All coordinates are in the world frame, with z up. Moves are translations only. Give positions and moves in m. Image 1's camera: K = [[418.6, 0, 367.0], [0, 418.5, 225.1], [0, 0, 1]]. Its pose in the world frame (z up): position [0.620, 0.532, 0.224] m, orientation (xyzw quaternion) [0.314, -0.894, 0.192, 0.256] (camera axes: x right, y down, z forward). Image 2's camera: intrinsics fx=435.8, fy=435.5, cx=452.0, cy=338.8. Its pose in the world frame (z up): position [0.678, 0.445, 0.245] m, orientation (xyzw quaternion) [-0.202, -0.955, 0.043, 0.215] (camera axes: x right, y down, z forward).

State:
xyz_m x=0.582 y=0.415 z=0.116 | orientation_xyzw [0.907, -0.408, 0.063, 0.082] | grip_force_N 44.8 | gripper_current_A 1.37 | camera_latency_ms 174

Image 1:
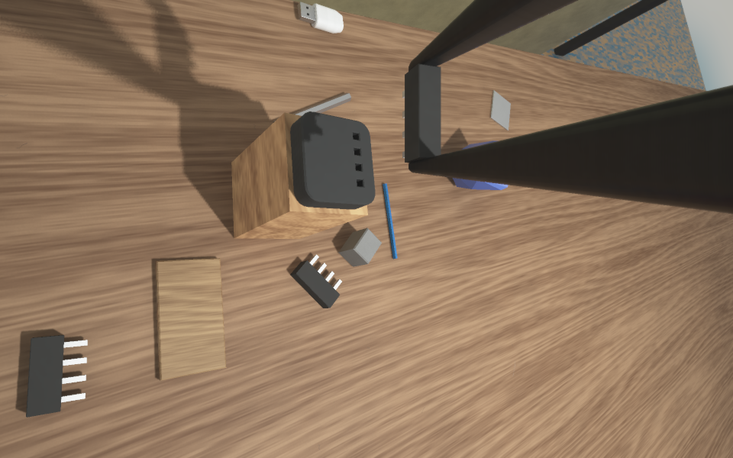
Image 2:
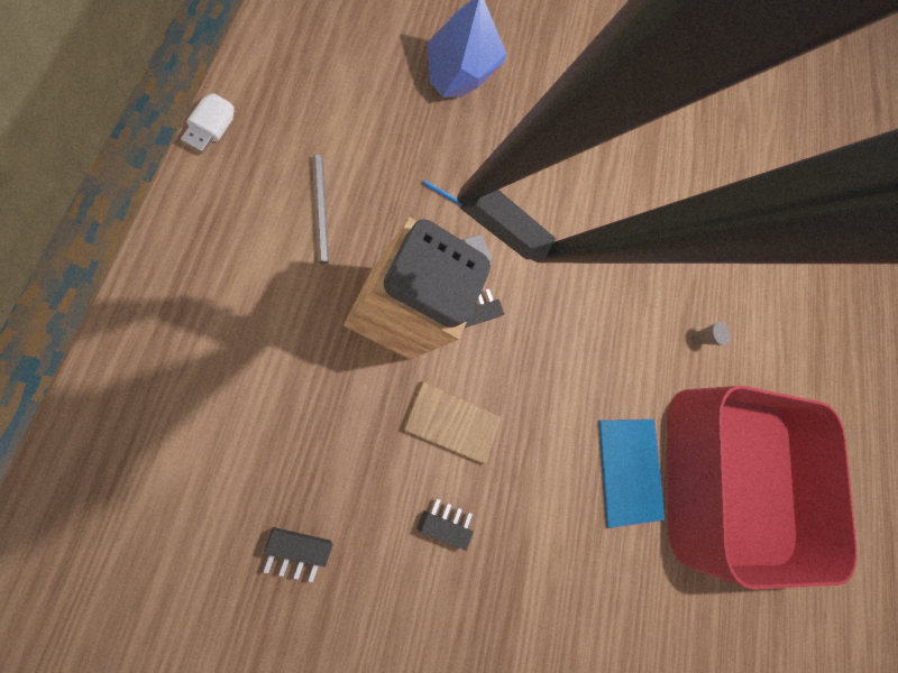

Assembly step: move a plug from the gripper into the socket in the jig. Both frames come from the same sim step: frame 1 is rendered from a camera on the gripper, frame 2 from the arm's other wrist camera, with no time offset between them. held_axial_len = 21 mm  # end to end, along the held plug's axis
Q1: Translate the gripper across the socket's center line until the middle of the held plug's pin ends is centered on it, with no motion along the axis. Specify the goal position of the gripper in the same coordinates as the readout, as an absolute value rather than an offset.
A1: x=0.577 y=0.410 z=0.116
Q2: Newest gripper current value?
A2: 1.37 A
